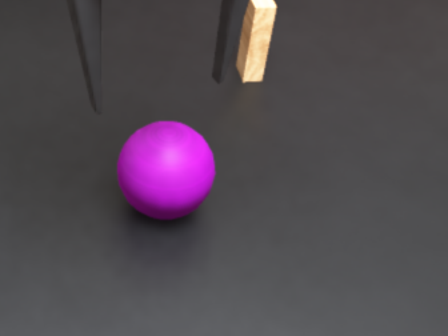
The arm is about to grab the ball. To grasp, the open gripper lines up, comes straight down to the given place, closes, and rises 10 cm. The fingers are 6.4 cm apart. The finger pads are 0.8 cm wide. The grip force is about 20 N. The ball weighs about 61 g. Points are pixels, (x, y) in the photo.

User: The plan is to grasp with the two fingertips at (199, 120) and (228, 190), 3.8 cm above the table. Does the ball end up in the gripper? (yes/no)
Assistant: no
